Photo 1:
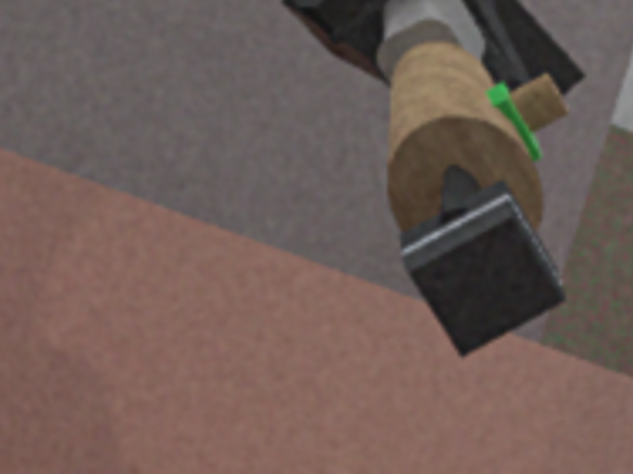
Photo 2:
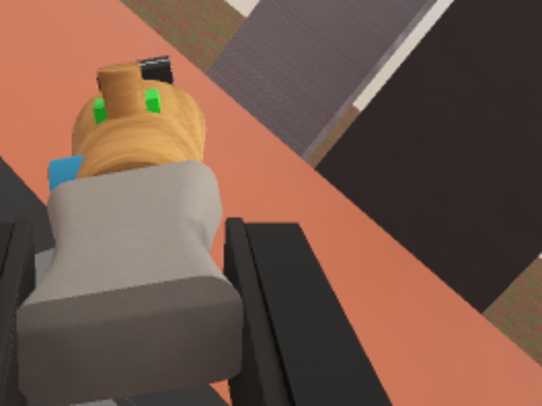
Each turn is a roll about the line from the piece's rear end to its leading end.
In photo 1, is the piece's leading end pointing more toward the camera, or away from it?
Toward

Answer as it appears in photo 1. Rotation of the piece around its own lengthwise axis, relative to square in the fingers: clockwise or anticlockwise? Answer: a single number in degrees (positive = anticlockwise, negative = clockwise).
-11

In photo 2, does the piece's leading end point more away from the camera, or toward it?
Away

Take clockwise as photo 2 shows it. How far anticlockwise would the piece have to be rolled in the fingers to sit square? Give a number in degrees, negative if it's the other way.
-11

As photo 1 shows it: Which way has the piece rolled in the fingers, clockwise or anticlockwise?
Clockwise

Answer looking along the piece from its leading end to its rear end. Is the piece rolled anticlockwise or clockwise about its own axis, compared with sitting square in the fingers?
Clockwise
